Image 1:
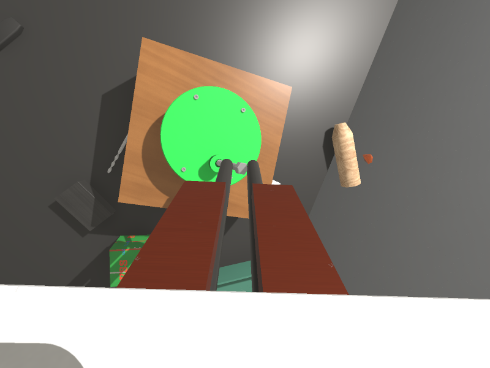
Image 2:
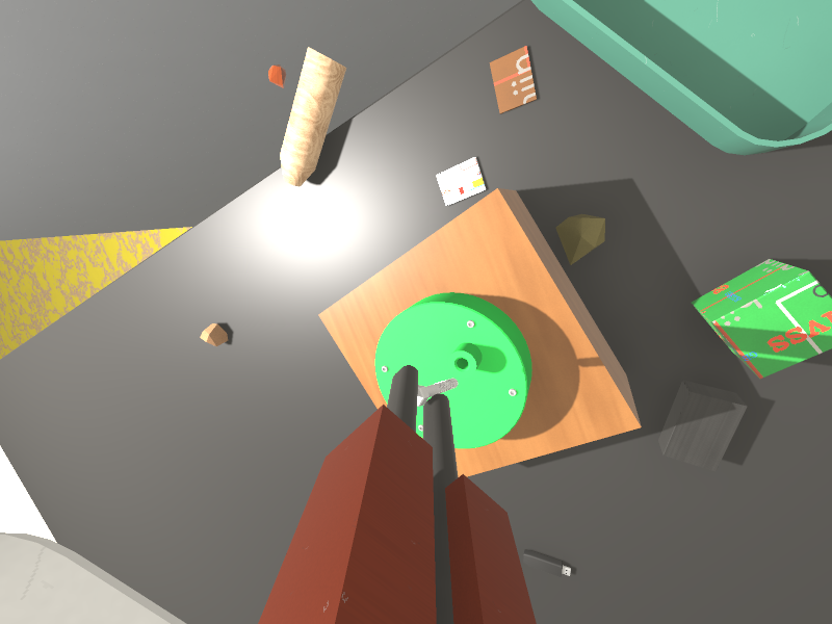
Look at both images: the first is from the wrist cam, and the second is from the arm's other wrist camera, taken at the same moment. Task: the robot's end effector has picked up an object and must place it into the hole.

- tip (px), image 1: x=219, y=162
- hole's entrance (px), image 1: x=218, y=163
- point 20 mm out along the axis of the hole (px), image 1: x=222, y=165
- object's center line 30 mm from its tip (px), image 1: x=238, y=167
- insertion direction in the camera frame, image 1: [-0.27, -0.14, 0.95]
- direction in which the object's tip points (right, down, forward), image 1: [-0.55, -0.19, 0.81]
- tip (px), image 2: x=453, y=382
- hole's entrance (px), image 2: x=462, y=364
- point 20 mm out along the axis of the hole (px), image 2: x=450, y=381
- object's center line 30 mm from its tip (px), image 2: x=422, y=393
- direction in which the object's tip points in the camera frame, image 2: [0.53, 0.01, 0.85]
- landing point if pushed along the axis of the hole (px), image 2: x=462, y=369
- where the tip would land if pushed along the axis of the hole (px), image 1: x=216, y=161

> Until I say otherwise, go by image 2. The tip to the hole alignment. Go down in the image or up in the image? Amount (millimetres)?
up, 2.7 mm

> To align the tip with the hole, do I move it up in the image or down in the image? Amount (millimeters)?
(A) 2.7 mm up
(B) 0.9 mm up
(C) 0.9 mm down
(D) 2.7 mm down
A

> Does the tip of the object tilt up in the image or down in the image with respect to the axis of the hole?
down

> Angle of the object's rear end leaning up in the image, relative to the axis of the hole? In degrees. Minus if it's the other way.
15.3

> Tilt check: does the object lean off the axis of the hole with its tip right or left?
right

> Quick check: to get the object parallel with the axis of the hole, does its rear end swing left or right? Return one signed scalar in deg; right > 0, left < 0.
10.1

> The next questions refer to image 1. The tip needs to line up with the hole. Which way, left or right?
right

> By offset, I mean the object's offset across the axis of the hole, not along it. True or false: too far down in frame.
False

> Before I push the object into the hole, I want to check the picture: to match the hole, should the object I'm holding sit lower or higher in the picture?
lower

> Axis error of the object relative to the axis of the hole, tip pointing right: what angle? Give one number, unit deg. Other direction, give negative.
-18.0
